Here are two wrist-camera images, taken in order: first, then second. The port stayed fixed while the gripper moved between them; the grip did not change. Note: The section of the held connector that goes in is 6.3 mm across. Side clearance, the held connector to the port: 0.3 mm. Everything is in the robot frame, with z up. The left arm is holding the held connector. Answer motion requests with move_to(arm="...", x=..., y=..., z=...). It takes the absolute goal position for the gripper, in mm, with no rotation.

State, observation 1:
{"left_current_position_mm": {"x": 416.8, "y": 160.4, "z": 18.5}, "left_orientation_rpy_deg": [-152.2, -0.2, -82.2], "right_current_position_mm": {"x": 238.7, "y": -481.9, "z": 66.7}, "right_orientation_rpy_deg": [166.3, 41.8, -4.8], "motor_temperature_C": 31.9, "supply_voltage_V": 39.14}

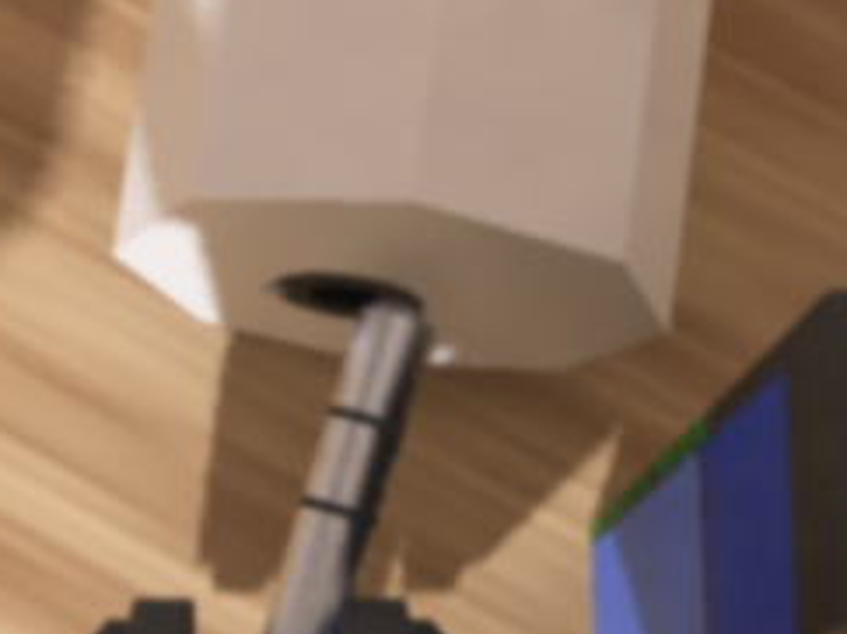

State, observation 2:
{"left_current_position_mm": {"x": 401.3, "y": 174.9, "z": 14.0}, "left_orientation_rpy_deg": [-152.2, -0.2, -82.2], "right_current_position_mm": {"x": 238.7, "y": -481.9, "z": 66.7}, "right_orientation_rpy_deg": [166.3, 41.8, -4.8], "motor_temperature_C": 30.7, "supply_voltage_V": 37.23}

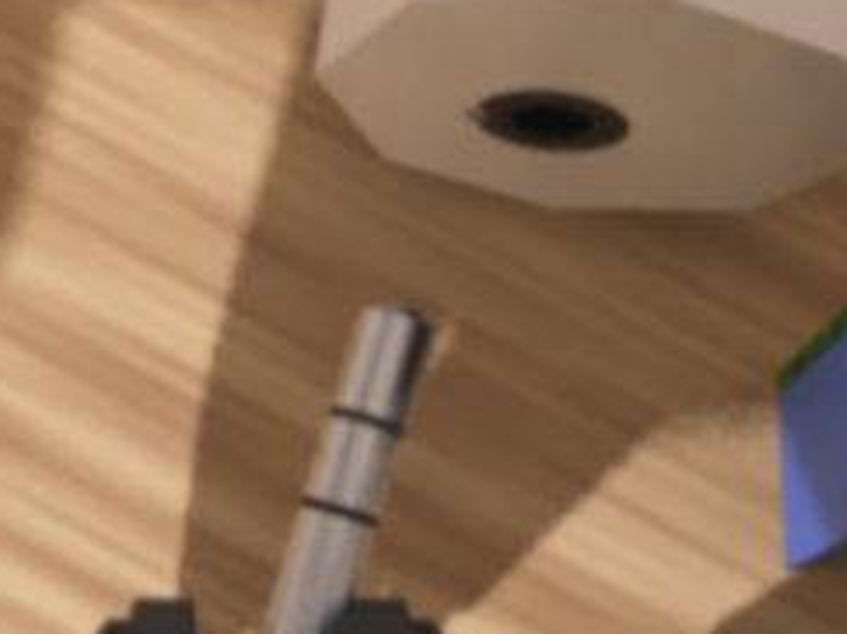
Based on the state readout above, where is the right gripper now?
{"x": 238.7, "y": -481.9, "z": 66.7}
